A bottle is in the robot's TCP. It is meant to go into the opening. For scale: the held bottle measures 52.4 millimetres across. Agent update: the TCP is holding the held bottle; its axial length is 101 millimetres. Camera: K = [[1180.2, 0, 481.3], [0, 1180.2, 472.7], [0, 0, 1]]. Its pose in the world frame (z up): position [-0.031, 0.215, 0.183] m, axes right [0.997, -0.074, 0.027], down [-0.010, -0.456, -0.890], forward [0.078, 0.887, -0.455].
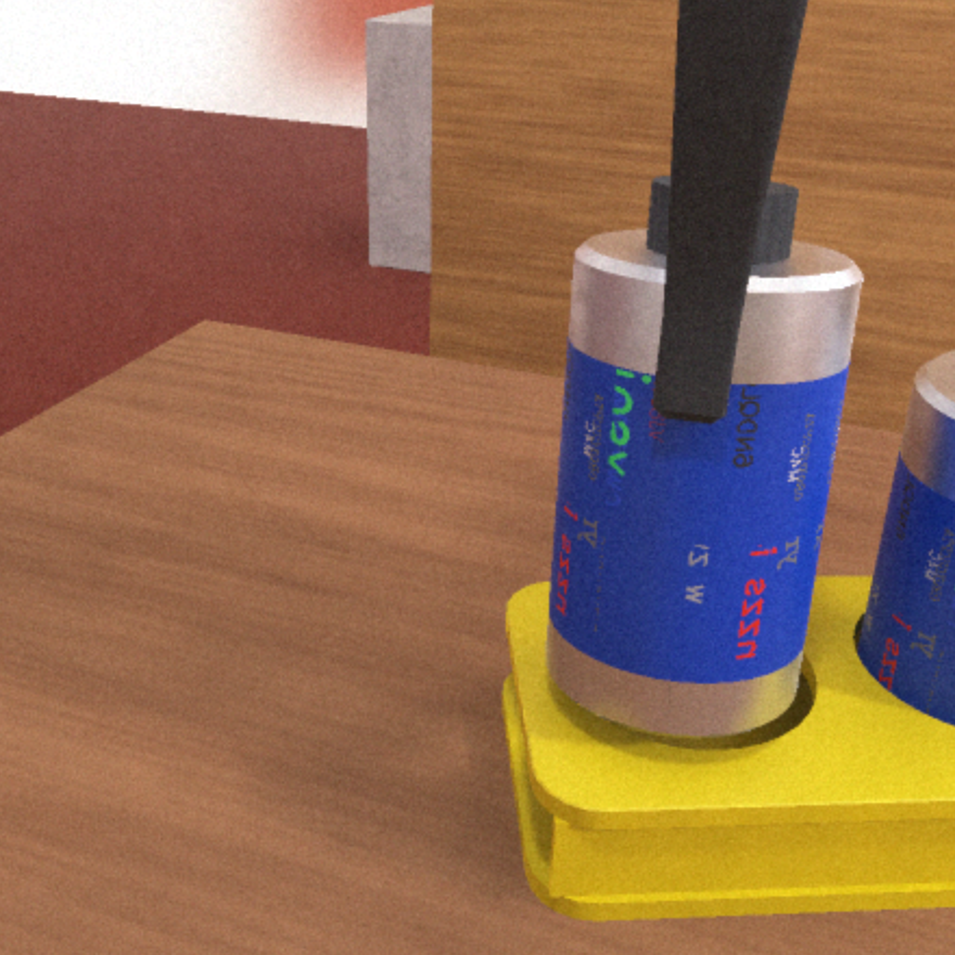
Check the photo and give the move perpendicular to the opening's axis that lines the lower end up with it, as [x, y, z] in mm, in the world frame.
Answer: [6.3, 8.2, 0.0]

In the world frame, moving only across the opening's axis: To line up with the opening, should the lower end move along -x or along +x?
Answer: +x

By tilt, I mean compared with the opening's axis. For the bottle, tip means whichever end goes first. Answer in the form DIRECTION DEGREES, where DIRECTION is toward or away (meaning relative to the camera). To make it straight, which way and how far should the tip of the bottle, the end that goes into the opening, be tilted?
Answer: away 6.4

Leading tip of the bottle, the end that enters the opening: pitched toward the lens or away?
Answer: Toward the lens

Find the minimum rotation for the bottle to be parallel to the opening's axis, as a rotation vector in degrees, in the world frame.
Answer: [6, -1, 0]

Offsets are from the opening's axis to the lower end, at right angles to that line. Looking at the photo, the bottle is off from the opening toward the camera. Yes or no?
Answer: Yes

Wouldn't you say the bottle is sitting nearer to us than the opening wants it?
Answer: Yes

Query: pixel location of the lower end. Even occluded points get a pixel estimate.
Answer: (668, 673)

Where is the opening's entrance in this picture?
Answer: (687, 666)

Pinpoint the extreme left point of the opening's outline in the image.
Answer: (562, 647)

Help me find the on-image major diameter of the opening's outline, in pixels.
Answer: 259

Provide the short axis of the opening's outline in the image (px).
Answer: 149

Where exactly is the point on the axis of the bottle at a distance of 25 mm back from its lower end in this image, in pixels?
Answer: (680, 566)

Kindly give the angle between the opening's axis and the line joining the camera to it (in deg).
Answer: 54.6

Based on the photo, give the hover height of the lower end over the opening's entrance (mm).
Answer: 4

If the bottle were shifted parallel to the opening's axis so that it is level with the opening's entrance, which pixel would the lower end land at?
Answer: (666, 689)
